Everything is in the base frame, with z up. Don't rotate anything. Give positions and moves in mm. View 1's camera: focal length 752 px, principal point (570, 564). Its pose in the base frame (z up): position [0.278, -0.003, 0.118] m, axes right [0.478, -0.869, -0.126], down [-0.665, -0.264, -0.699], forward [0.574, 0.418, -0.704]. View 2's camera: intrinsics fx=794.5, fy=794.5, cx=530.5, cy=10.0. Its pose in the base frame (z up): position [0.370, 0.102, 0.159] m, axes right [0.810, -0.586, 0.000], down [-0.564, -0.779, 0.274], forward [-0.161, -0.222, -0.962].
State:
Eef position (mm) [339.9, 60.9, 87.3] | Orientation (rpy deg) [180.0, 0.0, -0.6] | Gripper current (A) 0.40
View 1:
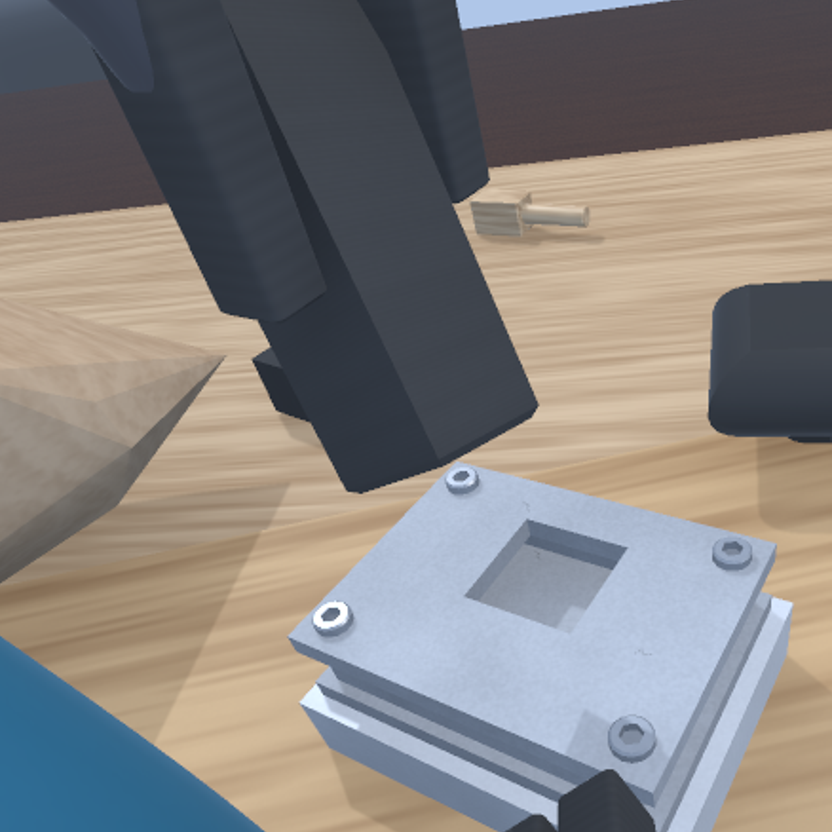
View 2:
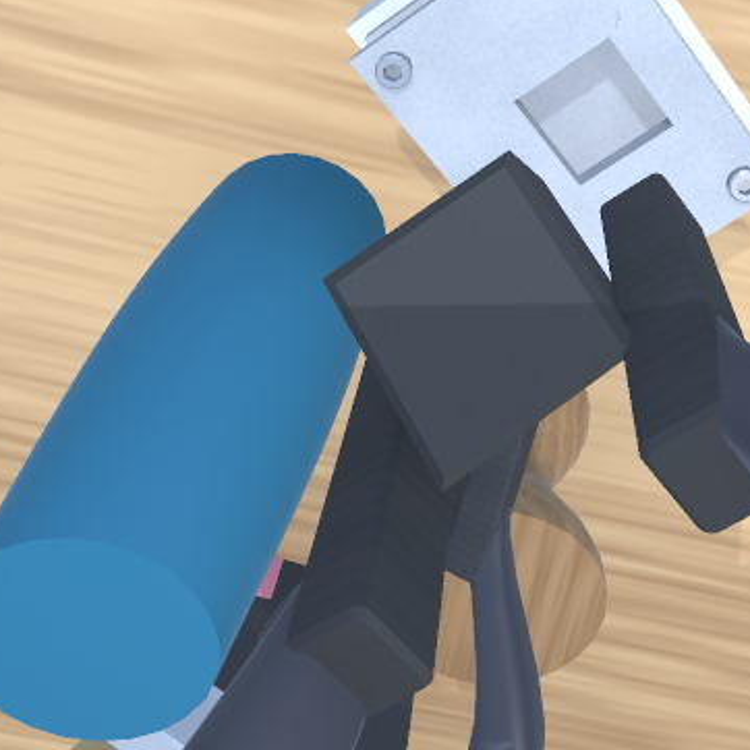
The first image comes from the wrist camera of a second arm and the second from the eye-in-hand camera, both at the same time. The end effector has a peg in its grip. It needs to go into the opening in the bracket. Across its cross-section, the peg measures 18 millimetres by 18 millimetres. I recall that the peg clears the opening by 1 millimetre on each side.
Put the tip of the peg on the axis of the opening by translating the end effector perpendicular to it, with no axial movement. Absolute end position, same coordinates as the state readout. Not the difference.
[354.4, 61.1, 87.3]
